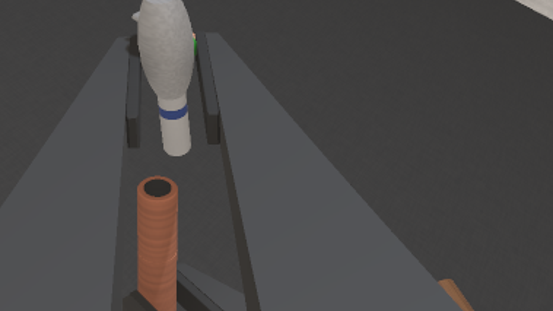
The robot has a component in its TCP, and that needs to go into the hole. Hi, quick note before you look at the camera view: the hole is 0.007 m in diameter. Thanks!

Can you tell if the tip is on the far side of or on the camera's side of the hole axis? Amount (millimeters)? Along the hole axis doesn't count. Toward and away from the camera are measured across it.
camera's side, 0.9 mm
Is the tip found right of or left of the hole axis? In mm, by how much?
right, 4.7 mm
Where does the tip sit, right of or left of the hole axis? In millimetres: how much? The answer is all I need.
right, 4.7 mm
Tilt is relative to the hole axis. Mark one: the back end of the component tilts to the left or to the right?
left
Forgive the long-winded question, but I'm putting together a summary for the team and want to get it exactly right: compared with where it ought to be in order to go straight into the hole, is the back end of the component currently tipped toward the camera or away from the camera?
Toward
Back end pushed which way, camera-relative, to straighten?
Away from the camera.
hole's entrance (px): (157, 187)
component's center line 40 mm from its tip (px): (161, 2)
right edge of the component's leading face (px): (191, 146)
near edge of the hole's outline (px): (157, 196)
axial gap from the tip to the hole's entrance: 12.2 mm
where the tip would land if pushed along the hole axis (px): (176, 190)
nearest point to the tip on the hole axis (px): (157, 144)
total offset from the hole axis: 4.8 mm
